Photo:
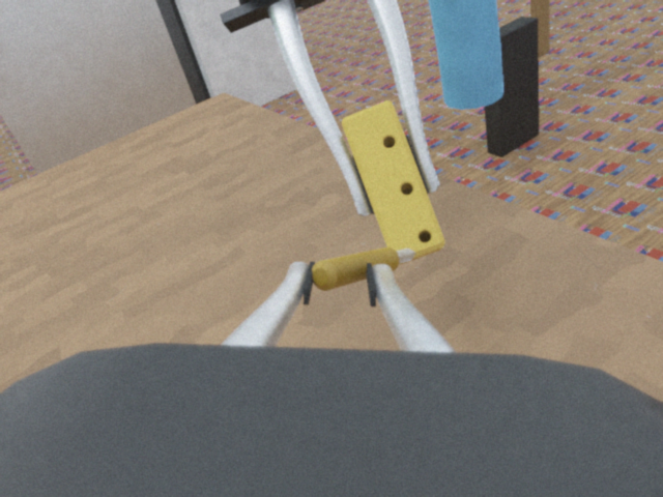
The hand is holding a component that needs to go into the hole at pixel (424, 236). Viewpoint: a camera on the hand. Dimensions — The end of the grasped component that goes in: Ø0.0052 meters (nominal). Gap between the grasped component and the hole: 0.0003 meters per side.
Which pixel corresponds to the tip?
[415, 252]
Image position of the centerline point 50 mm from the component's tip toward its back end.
[357, 267]
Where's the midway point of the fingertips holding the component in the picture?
[340, 269]
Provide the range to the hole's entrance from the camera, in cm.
25.4 cm
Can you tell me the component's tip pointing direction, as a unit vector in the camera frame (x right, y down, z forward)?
[0.53, -0.09, 0.84]
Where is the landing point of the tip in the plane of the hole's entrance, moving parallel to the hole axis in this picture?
[416, 254]
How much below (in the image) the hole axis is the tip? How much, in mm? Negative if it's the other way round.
+8.1
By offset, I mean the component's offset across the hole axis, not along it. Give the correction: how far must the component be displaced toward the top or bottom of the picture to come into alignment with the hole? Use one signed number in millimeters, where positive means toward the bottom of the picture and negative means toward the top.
-8.1 mm
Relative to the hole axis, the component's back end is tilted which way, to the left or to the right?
left
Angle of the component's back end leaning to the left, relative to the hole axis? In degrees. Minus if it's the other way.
+23
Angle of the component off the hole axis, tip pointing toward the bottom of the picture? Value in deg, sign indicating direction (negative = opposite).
-8
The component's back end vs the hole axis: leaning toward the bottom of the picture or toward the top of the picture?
down
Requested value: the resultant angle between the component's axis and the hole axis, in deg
24 degrees
